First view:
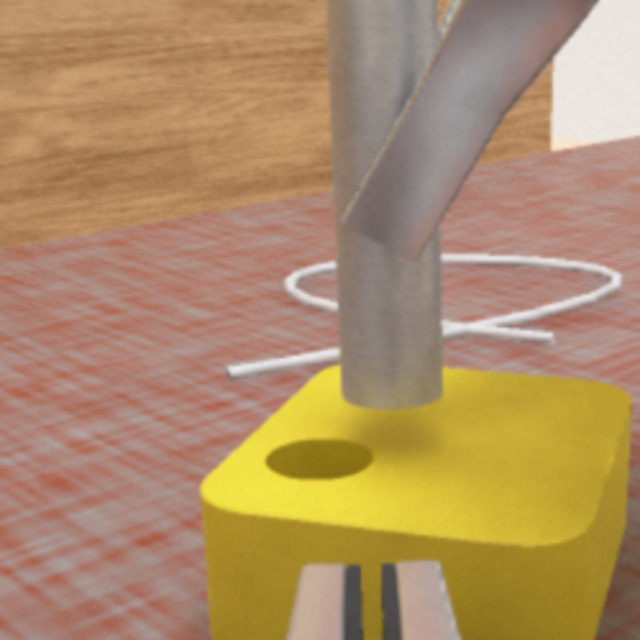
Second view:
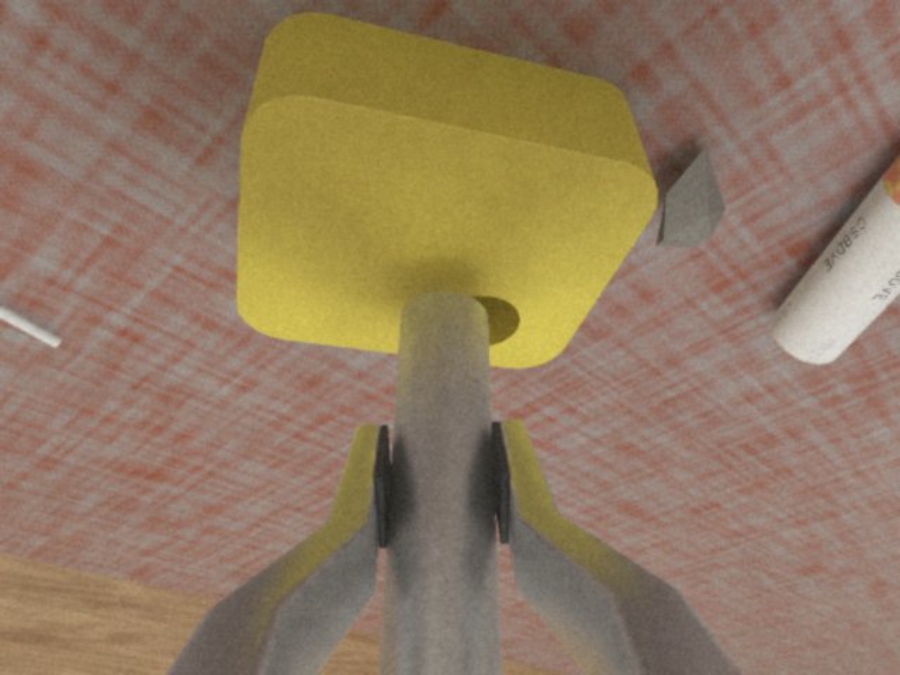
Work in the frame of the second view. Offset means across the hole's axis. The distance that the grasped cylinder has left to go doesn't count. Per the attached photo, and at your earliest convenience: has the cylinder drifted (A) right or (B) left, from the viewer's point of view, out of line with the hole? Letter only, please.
B
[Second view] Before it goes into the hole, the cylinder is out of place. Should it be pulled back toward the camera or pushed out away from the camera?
Pushed out
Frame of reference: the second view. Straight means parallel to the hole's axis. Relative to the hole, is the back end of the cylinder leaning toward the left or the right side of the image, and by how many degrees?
Toward the left side, 2 degrees
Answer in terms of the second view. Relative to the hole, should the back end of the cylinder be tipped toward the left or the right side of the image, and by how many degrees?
Toward the right side, 2 degrees
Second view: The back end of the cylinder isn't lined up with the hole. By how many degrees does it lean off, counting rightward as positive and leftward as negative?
-2°
